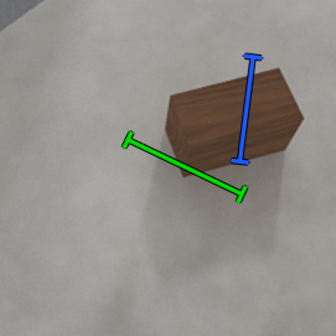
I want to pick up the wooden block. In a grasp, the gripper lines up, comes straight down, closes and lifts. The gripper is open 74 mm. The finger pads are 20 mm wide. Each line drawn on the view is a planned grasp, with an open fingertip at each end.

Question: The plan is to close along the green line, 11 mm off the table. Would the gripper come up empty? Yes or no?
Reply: Yes
